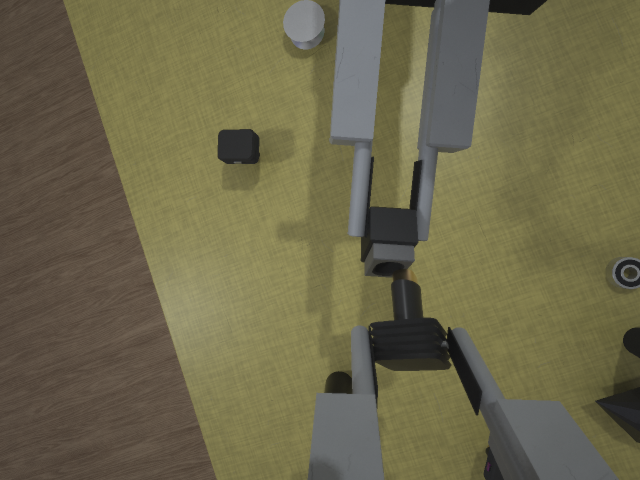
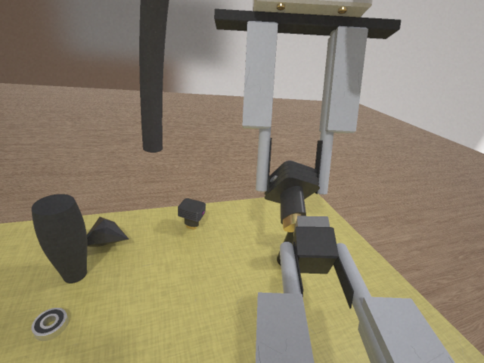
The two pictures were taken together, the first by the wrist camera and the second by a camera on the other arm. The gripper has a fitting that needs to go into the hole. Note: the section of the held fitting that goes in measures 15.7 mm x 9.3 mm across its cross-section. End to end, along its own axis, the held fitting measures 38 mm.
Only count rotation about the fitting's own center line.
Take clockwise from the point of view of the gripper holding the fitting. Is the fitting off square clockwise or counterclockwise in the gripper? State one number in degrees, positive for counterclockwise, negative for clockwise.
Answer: +24
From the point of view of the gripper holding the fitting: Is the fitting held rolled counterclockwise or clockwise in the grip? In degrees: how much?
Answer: counterclockwise, 24°
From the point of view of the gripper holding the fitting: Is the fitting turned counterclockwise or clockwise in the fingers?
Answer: counterclockwise
